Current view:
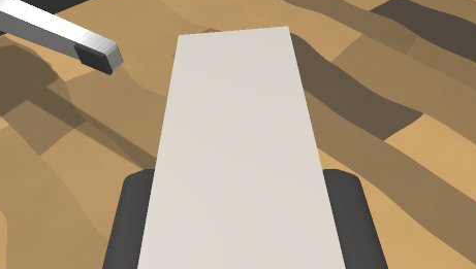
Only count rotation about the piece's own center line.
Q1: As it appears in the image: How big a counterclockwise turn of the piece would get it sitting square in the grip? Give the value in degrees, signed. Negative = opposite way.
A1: -5
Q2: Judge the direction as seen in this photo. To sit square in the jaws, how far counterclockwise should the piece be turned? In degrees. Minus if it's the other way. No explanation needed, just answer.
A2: -5
